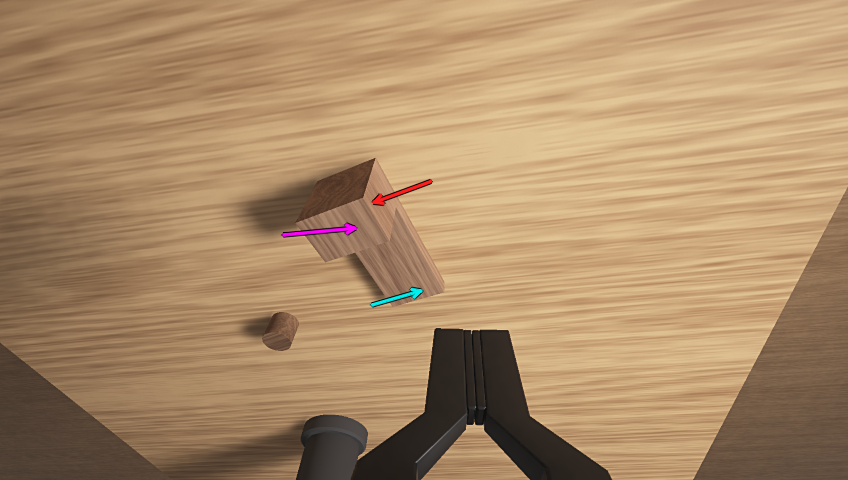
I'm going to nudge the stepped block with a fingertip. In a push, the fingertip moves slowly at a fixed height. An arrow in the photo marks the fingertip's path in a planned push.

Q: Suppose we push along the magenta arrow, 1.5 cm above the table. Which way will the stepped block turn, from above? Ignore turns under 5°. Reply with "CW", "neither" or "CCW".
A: neither
